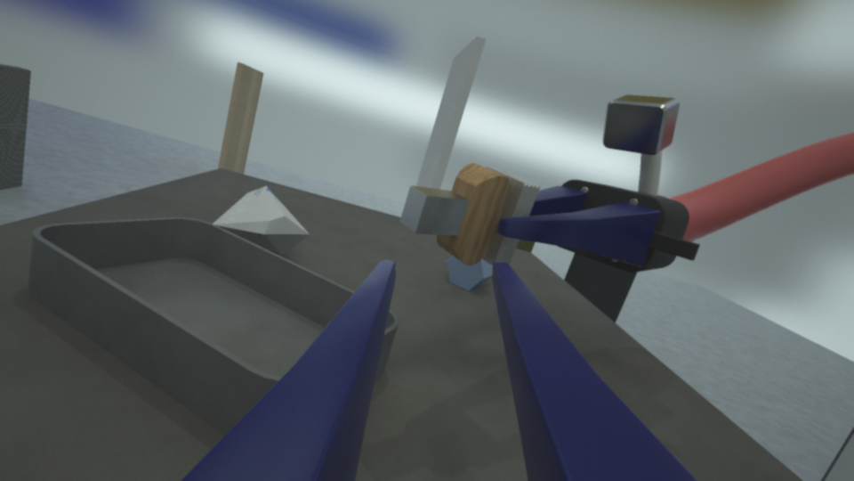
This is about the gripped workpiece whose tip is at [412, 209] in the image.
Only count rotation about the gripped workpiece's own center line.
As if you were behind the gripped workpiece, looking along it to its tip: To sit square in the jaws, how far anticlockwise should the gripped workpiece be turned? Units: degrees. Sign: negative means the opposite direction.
-7.3

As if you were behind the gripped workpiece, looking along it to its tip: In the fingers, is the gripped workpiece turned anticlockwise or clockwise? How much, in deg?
anticlockwise, 7.3°
